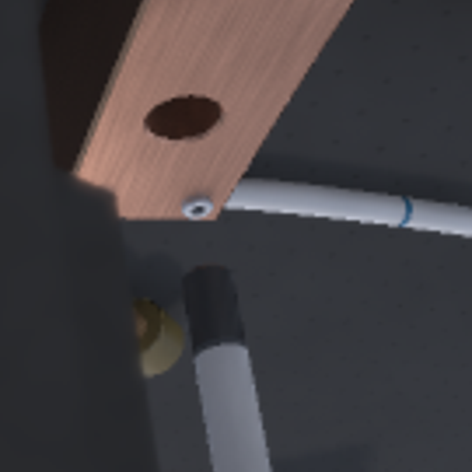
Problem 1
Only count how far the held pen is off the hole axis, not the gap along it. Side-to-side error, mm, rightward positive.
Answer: -0.8 mm
